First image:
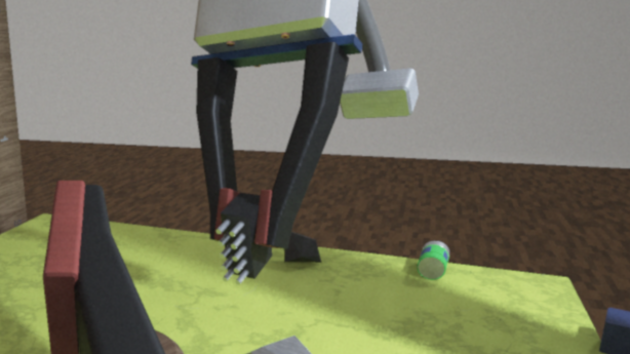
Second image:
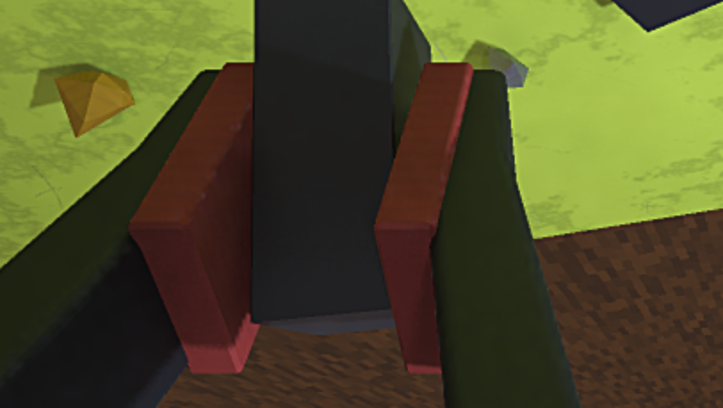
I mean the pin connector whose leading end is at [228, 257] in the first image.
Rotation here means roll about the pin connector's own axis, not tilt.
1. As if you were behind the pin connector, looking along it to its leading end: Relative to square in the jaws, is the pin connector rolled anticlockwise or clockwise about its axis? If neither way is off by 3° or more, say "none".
Anticlockwise
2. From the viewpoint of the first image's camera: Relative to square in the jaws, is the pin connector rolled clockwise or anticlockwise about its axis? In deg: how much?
6° clockwise
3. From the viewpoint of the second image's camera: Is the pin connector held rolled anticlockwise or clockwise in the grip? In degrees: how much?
6° anticlockwise
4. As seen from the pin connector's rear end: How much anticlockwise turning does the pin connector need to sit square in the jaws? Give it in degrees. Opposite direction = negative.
-6
